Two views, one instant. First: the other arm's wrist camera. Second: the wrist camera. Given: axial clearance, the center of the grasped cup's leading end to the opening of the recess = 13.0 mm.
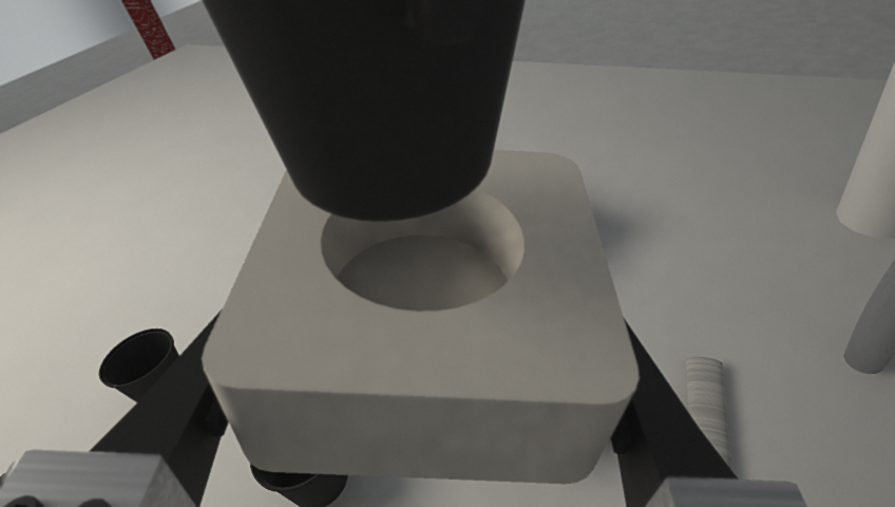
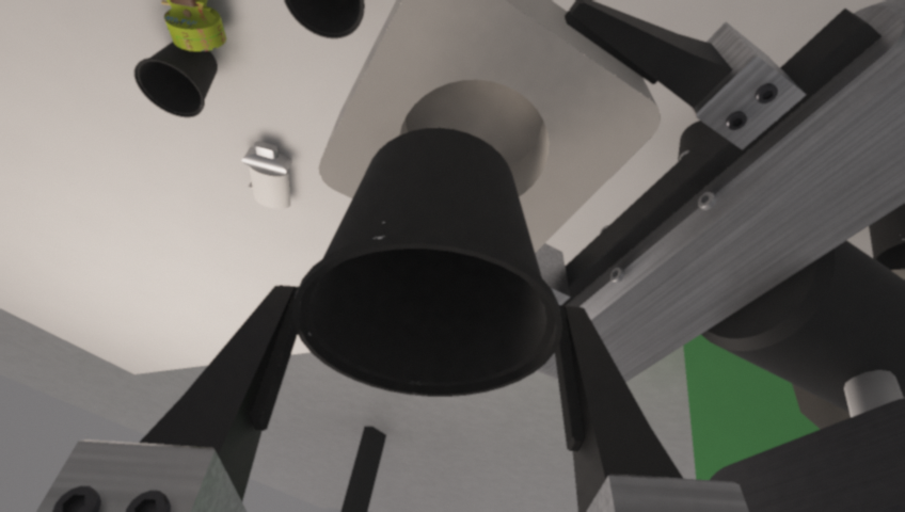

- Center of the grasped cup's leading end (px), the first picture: (391, 155)
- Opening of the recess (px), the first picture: (423, 235)
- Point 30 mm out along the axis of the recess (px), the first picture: (426, 72)
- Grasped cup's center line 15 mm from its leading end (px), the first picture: (381, 71)
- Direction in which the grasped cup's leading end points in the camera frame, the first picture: [0.03, 0.71, 0.71]
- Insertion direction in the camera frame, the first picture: [-0.05, 0.73, 0.68]
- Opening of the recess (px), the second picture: (473, 151)
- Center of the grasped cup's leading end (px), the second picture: (440, 190)
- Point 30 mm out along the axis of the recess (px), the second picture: (471, 232)
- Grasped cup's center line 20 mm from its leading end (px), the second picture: (434, 256)
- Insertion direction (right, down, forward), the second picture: [0.04, -0.69, 0.72]
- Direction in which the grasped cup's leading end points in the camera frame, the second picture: [0.04, -0.75, 0.66]
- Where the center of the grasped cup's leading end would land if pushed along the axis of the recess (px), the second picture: (443, 159)
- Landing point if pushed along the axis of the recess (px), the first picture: (393, 215)
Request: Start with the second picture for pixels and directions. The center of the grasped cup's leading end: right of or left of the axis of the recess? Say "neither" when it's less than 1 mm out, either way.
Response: Left
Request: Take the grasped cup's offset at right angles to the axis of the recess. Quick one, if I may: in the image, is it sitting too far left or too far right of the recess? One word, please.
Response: left
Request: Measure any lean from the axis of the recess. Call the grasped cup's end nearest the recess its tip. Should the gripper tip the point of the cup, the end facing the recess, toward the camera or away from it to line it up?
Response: Away from it
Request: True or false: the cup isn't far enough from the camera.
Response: False
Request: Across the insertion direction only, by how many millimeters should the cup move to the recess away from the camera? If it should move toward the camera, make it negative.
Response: -3 mm
